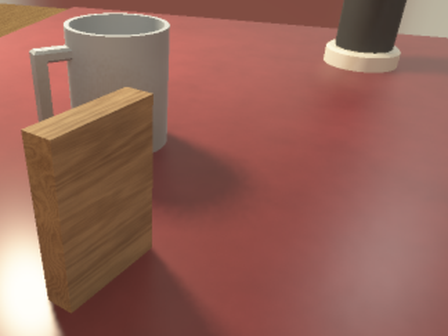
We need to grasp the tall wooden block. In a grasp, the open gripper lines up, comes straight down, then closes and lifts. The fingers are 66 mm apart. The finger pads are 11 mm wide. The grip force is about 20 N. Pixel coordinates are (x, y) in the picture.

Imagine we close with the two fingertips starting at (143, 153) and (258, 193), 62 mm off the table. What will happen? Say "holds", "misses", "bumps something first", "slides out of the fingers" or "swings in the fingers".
bumps something first
